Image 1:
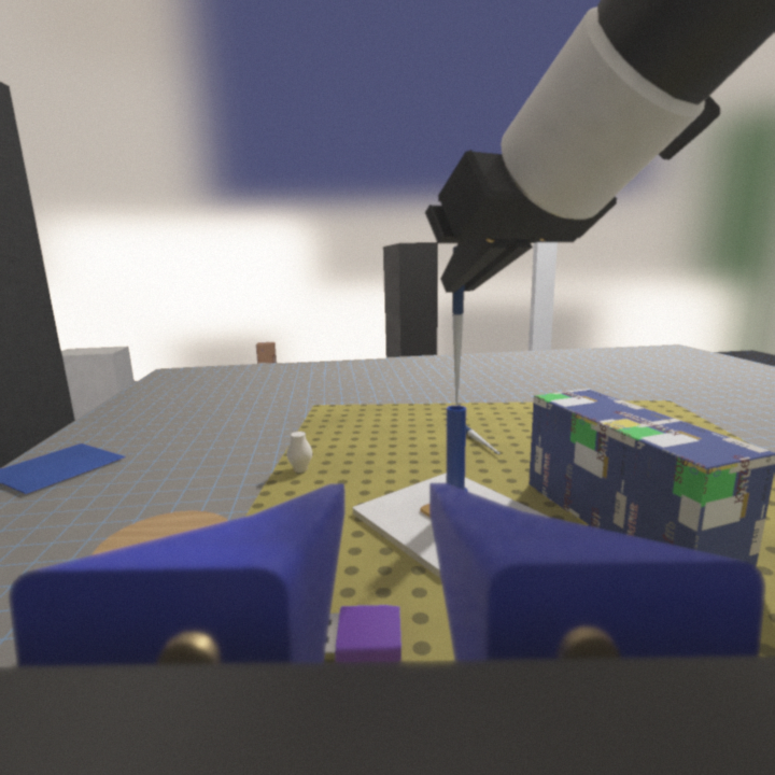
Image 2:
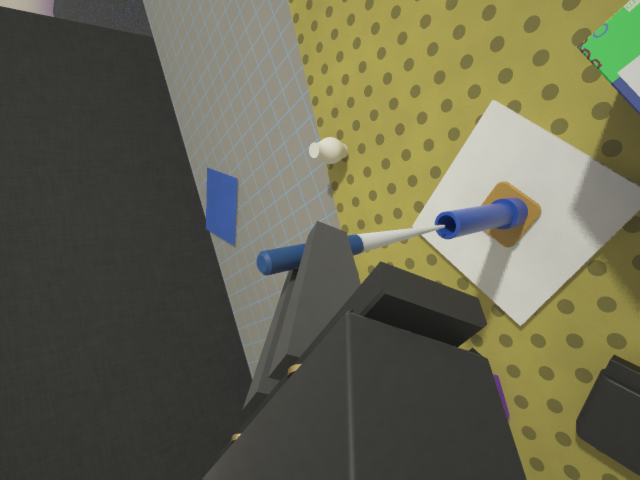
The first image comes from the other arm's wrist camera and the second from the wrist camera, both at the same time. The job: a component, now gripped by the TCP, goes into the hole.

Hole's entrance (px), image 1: (456, 407)
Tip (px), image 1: (456, 403)
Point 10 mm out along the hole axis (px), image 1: (456, 392)
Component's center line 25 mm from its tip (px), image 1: (457, 363)
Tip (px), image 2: (443, 226)
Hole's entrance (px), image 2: (446, 225)
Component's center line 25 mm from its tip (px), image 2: (409, 233)
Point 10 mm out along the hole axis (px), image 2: (433, 228)
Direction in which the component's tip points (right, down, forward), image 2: [0.74, -0.13, 0.66]
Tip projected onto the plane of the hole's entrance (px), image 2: (446, 225)
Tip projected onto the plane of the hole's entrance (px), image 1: (456, 407)
